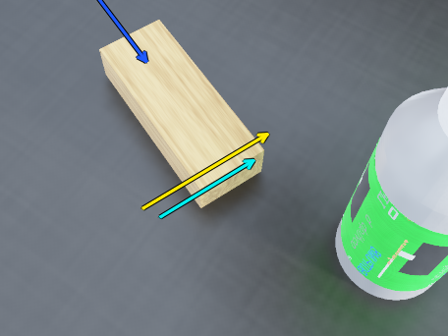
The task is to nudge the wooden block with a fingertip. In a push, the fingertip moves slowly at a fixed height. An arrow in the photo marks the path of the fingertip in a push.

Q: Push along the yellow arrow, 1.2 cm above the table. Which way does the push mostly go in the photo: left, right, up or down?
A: right

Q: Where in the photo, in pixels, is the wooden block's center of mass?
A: (179, 109)

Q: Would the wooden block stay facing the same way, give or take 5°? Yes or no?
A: No
